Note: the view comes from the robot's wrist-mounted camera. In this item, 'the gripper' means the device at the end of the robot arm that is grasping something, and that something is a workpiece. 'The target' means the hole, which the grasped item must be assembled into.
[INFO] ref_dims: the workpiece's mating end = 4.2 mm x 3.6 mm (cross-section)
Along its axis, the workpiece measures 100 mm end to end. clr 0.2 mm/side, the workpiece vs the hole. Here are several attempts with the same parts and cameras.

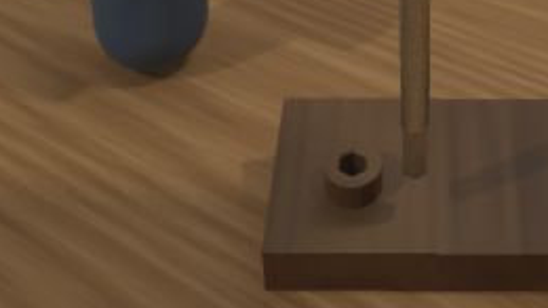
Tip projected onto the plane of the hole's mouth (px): (414,188)

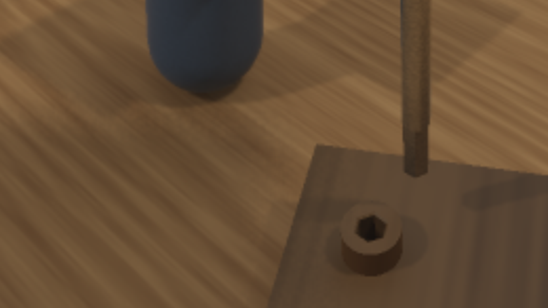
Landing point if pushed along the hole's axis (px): (416,195)
